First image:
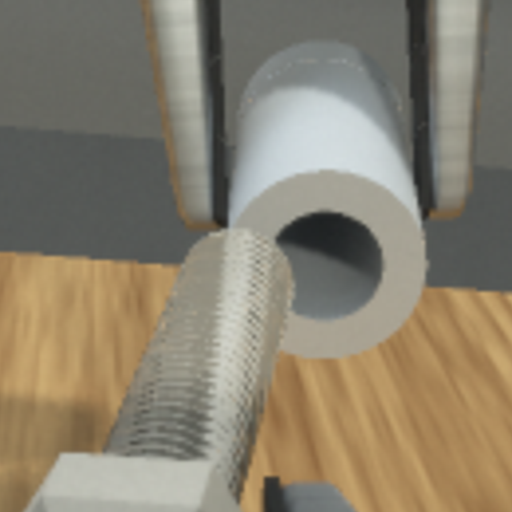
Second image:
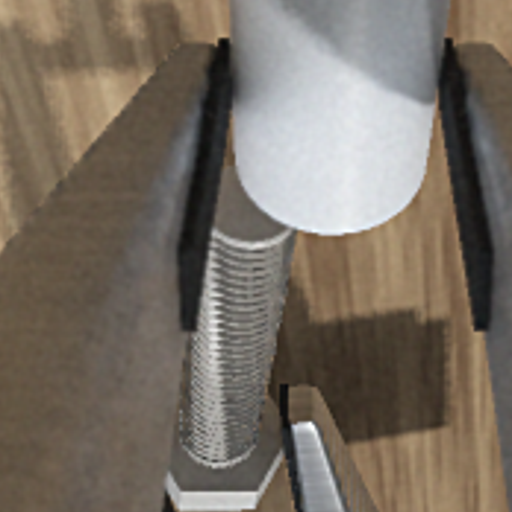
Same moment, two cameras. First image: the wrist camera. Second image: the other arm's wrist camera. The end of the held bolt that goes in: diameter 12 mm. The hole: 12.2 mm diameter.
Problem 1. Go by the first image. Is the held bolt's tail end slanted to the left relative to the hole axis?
yes

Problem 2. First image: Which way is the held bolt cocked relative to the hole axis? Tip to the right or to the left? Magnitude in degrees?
right, 5°

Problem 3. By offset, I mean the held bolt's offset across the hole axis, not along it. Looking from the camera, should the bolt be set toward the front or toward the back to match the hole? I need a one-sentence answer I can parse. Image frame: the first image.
It should be set toward the back.

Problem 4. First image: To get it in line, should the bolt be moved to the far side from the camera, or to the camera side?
To the far side from the camera, 1 mm.

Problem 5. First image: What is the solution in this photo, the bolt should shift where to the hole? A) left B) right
B

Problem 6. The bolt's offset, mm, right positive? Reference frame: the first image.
-9 mm

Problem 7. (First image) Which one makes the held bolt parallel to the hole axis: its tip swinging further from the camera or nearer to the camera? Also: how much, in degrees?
nearer, 1°
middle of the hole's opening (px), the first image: (324, 266)
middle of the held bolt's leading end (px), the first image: (237, 282)
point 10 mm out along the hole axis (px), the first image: (326, 302)
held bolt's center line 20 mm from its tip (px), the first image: (211, 358)
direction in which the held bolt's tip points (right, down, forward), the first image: [0.17, -0.44, 0.88]
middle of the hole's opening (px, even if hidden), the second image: (330, 152)
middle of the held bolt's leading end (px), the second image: (250, 201)
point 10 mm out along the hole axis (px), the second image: (328, 201)
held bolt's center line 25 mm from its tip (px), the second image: (235, 310)
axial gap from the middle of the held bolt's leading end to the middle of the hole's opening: 8 mm
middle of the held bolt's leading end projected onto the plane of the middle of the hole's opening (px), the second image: (249, 163)
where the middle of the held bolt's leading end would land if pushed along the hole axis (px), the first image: (239, 255)
